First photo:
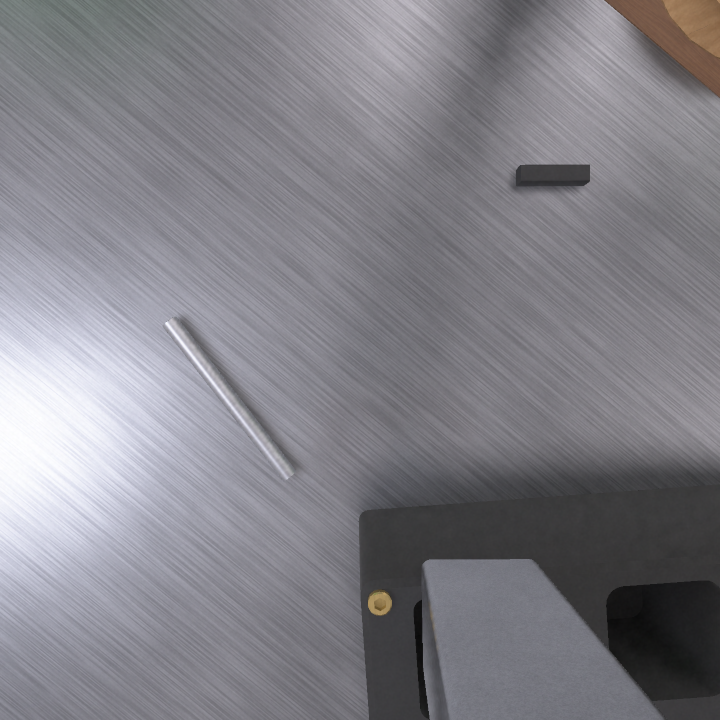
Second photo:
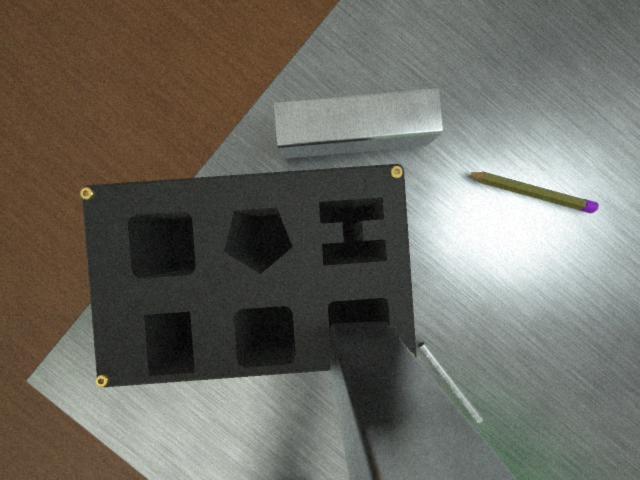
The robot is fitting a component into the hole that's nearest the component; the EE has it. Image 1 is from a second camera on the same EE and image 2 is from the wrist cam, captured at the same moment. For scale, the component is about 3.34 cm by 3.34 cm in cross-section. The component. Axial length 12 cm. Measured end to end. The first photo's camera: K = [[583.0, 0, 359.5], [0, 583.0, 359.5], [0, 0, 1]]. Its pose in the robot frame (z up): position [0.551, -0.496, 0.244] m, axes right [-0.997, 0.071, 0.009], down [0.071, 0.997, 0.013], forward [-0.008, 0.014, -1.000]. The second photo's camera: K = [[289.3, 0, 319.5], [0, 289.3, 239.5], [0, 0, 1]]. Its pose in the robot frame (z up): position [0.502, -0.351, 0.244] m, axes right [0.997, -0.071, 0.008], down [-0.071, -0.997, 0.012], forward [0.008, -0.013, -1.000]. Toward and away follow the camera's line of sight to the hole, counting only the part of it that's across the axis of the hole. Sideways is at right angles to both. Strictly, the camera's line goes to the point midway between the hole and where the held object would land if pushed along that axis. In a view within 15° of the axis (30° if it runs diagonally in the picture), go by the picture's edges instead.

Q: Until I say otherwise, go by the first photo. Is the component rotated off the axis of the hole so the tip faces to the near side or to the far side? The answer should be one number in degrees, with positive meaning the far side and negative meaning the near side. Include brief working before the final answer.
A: Tip at (481, 618)
30 mm back along its center line: (501, 670)
If it were straight, that would be at (509, 677)
The difference has a component of 8.9 px to the near side
At about 4.25 px/mm, that's 8.9 / 4.25 = 2.1 mm
Its tail end leans asin(2.1 / 30) = 4° that way, so its tip points to the far side
Final answer: +4
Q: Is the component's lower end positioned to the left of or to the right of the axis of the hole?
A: right
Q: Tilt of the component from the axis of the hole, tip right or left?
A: right
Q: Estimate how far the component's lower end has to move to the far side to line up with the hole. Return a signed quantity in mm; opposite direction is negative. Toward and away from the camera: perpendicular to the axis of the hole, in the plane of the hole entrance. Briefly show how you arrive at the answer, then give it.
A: The first photo: tip at (481, 618), hole at (477, 655)
The second photo: tip at (359, 350), hole at (359, 329)
Let g be the gap along the axis, d the offset away from the first photo's camera, and s the offset to the right in the first photo
s ≈ 5.2 mm
In the first photo it looks -8.2 mm out along the axis: 0.49 g + 0.87 d - 0.02 s = -8.2
In the second photo it looks 10.3 mm out along the axis: 0.34 g - 0.94 d - 0.01 s = 10.3
Solving: g = 1.8 mm, d = -10.3 mm
Final answer: +10.3
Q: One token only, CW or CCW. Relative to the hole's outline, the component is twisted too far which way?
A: CW
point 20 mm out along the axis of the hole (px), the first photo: (494, 696)
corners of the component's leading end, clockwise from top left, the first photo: (421, 559), (539, 559), (542, 679), (423, 678)
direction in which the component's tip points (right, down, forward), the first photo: [0.05, 0.04, 1.00]
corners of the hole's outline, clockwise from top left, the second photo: (327, 301), (388, 297), (392, 357), (331, 362)
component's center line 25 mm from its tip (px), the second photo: (369, 373)
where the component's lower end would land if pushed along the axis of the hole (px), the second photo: (358, 349)
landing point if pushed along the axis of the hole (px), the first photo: (479, 615)
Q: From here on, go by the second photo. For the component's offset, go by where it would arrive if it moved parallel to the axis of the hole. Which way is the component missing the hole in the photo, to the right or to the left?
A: It's missing it to the left.
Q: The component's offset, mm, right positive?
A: -4.9 mm
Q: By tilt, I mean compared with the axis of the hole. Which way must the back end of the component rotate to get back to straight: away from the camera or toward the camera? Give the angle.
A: Toward the camera, 4°
